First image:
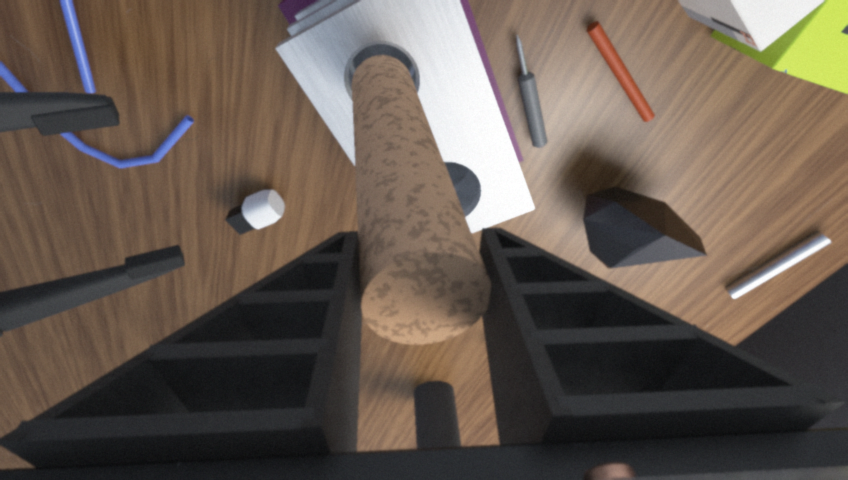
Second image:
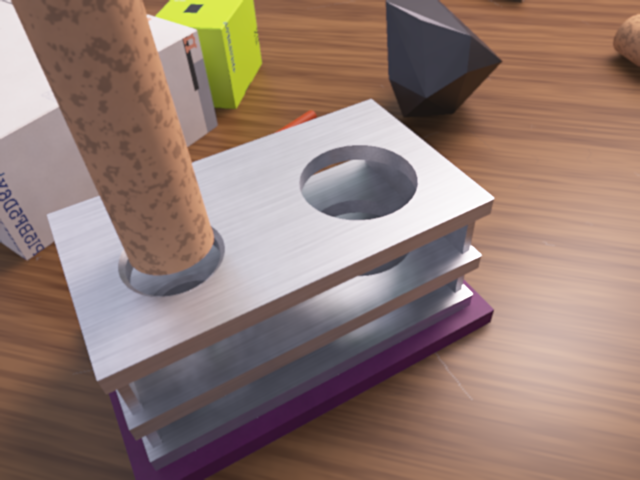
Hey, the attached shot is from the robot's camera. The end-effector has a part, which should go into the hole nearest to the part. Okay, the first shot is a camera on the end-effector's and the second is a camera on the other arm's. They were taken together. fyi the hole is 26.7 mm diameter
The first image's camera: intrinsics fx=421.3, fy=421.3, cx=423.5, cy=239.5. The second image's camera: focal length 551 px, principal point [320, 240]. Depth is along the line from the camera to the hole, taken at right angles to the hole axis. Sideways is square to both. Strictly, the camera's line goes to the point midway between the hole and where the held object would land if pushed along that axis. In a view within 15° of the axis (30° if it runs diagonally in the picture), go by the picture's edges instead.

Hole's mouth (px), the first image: [382, 81]
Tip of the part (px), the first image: [382, 87]
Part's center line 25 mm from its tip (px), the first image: [387, 112]
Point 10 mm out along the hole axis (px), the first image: [382, 91]
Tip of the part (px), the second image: [171, 245]
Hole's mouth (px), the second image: [171, 255]
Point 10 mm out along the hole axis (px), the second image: [162, 230]
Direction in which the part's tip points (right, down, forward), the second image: [0.10, 0.75, 0.65]
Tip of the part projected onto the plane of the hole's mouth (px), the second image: [174, 255]
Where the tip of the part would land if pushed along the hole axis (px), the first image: [382, 83]
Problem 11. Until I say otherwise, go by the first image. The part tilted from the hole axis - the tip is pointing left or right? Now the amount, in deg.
4 deg left
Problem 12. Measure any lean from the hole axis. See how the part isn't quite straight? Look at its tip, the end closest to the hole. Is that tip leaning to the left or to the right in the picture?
Left
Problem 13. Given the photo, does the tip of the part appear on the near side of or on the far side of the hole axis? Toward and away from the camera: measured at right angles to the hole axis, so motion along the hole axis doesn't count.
Far side
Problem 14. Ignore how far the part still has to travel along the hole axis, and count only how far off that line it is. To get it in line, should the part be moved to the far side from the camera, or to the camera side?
To the camera side, 0.8 mm.
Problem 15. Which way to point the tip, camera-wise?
Toward the camera.
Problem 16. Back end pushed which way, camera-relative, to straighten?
Away from the camera.
